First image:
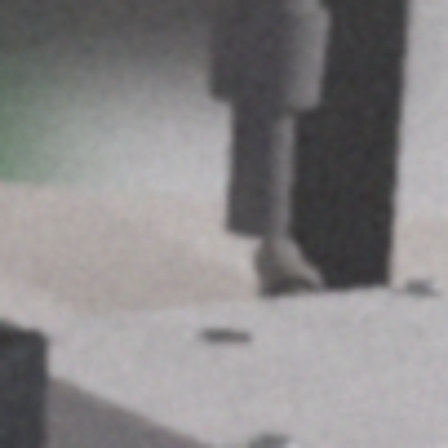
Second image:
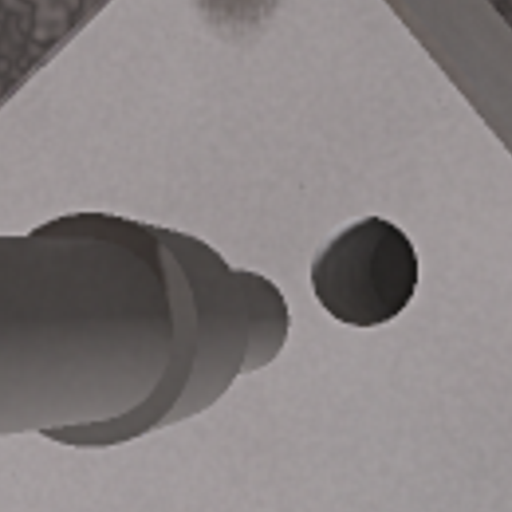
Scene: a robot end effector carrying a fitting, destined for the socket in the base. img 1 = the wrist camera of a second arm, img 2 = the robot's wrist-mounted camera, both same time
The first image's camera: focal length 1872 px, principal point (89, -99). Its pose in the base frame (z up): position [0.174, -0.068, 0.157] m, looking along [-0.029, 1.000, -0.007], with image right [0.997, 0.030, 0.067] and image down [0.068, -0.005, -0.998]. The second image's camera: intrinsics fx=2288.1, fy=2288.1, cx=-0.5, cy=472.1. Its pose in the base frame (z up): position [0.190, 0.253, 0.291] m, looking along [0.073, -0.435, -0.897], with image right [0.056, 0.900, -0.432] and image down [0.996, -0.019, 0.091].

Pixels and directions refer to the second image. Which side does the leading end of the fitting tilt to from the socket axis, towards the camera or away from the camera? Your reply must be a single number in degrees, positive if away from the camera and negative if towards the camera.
-1
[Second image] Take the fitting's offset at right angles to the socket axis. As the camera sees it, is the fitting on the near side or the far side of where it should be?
the far side
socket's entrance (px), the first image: (219, 335)
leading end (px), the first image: (255, 233)
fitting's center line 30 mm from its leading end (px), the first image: (267, 15)
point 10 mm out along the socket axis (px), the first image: (224, 264)
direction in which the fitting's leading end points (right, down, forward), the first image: [-0.06, 1.00, 0.02]
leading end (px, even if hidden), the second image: (241, 321)
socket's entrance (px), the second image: (363, 271)
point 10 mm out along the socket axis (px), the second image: (329, 272)
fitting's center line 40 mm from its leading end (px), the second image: (34, 333)
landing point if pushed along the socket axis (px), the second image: (301, 316)
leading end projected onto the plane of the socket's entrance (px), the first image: (247, 347)
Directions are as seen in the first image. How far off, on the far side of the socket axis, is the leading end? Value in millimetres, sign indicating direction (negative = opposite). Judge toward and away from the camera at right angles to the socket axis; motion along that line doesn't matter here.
-5.7
